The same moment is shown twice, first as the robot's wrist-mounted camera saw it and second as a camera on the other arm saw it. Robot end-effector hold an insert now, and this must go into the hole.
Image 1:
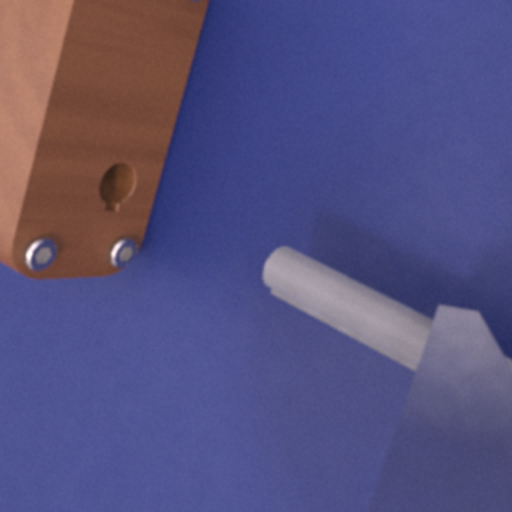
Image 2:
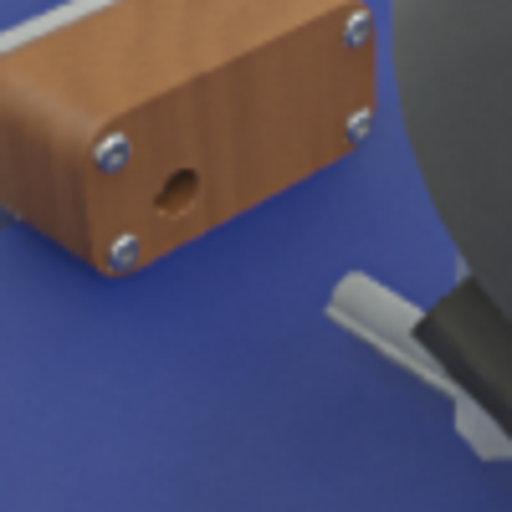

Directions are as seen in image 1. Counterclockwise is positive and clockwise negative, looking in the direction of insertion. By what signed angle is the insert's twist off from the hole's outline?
+16°
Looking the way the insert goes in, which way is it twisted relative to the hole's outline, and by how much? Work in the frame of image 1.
Counterclockwise, 16°
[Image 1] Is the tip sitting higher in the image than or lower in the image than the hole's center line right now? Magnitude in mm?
Lower, 1.0 mm
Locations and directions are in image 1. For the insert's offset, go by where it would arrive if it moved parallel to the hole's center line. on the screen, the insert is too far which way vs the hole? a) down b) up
a
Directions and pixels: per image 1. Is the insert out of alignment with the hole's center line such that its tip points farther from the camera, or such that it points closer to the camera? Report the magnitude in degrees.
Closer, 1°
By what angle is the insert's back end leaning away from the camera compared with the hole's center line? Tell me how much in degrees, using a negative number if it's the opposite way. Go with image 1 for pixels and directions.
1
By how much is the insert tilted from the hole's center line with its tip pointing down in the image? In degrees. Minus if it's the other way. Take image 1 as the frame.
-2
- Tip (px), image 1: [276, 265]
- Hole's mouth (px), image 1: [118, 184]
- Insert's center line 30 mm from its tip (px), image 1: [417, 338]
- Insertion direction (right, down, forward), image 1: [-0.83, -0.35, 0.43]
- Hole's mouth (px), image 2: [180, 193]
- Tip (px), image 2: [347, 294]
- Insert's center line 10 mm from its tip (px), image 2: [391, 322]
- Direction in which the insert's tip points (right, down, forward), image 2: [-0.65, -0.47, 0.60]
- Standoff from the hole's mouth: 41.3 mm
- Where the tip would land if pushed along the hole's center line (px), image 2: [176, 191]
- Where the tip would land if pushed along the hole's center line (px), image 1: [114, 187]
